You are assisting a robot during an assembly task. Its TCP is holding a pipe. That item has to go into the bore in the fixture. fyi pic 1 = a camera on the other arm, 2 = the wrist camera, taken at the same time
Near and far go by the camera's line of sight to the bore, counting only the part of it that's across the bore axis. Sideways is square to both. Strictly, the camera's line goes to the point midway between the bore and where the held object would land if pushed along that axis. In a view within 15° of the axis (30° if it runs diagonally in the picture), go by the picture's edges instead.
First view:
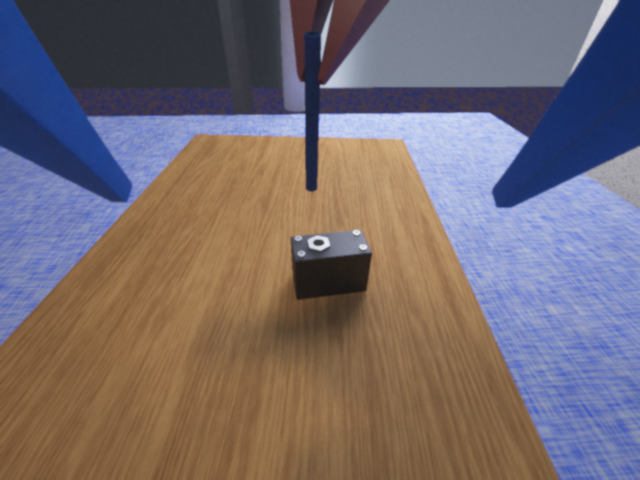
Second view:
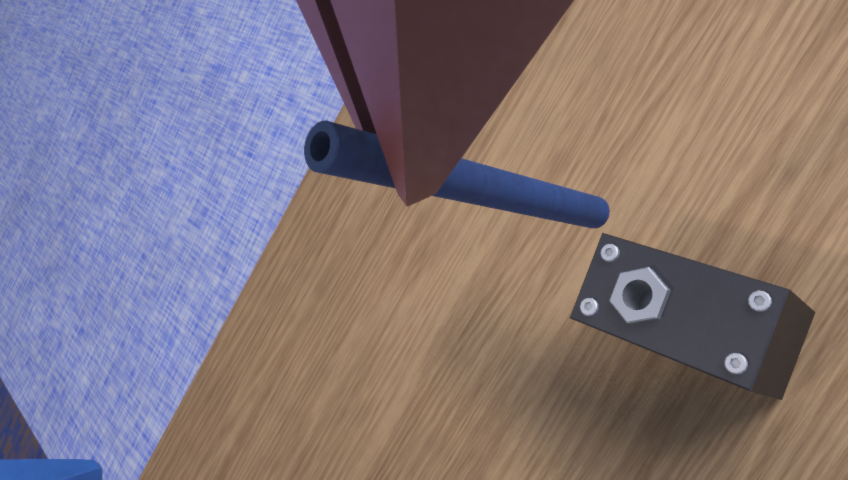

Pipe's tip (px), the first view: [311, 187]
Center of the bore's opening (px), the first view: [318, 242]
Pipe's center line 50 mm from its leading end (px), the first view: [312, 117]
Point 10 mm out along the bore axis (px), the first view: [318, 231]
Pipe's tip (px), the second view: [594, 212]
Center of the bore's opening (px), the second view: [637, 294]
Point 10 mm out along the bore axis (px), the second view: [624, 288]
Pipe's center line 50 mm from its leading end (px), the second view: [476, 184]
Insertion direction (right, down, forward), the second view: [0.60, 0.23, 0.77]
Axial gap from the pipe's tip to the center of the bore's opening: 36.8 mm
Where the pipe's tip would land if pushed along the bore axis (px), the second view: [646, 245]
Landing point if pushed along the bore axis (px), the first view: [311, 231]
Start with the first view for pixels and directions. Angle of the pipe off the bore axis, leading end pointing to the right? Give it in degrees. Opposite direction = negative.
-1
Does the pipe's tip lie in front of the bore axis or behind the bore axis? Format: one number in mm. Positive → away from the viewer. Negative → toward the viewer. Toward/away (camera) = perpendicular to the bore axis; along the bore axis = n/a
14.0
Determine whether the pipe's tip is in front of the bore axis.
No
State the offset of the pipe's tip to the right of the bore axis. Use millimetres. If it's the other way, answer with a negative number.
-5.3
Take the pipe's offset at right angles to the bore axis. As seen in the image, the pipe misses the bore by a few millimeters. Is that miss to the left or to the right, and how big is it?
To the left, 5.3 mm
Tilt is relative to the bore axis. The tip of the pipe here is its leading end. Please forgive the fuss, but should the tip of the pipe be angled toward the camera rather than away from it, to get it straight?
Yes
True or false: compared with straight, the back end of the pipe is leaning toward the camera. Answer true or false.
true
